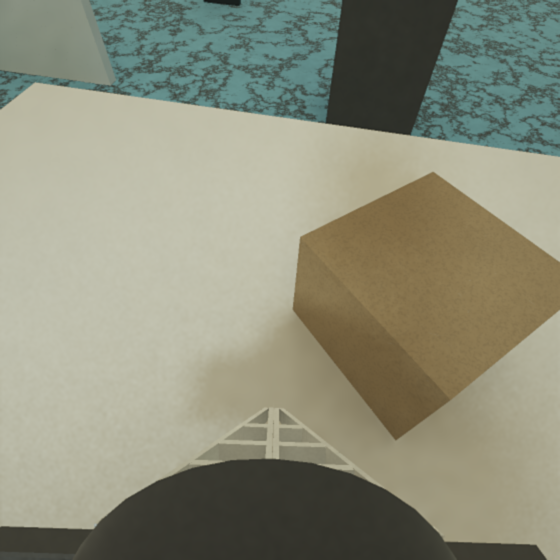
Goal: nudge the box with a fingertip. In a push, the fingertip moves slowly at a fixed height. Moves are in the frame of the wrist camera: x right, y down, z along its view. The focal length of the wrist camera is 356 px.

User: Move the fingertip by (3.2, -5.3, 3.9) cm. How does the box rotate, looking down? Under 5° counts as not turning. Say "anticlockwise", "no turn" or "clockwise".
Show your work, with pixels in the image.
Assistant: The push goes from (273, 413) to (344, 268).
In the image, it goes mostly up.
The center of mass is at (415, 299). Projected to the push's height, it's at (425, 283).
The push's line passes left of the center of mass.
Pushing up, left of the center of mass, turns it clockwise.
Answer: clockwise
